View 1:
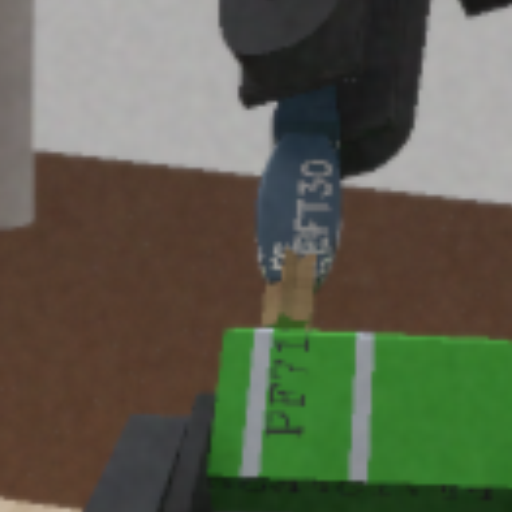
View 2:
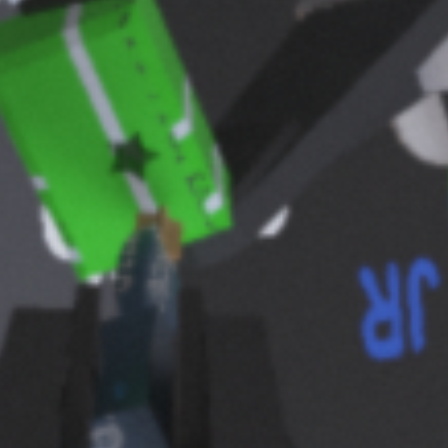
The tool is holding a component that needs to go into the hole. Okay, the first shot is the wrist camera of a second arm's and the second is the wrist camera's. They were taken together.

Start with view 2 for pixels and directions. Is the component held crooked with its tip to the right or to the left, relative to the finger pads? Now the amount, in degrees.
Right, 3°
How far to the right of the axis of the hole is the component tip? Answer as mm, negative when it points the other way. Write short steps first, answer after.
Tip at (158, 223), hole at (131, 156)
Gap along the axis ≈ 3.5 mm
Pushed straight in, it lands at (158, 210)
Its miss has a component of 29.9 px to the right
Scale that way ≈ 9.6 px/mm
Offset = 29.9 / 9.6 = 3.1 mm
=> 3.1
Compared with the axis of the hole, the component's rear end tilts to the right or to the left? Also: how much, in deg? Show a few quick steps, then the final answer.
Tip at (158, 223)
30 mm back along its center line: (138, 376)
If it were straight, that would be at (154, 370)
The difference has a component of 16.2 px to the left
At about 11.84 px/mm, that's 16.2 / 11.84 = 1.4 mm
Its rear end leans asin(1.4 / 30) = 3° that way, so its tip points to the right
=> Left, 3°
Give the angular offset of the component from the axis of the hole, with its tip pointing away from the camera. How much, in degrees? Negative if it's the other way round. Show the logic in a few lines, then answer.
If it were straight, the component would be seen about 24° from end-on
It's seen about 26° from end-on
Its rear end leans 26 - 24 = 2° further from the camera, so its tip points nearer to the camera
=> -2
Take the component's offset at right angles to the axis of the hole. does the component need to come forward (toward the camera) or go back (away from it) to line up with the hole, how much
forward, 5.9 mm
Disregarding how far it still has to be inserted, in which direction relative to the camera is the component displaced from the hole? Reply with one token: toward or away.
away
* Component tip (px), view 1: (289, 328)
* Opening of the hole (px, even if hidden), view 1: (358, 364)
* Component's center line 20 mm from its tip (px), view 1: (302, 174)
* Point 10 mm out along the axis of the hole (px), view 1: (362, 278)
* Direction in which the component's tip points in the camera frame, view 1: [-0.01, 0.81, -0.59]
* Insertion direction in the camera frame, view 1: [-0.01, 0.83, -0.55]
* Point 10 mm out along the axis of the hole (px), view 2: (128, 195)
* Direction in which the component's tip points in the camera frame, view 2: [0.04, -0.43, 0.90]
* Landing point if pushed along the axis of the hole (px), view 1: (286, 359)
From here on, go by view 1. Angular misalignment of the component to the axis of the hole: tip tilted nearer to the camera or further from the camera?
Nearer
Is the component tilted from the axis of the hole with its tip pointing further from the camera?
No
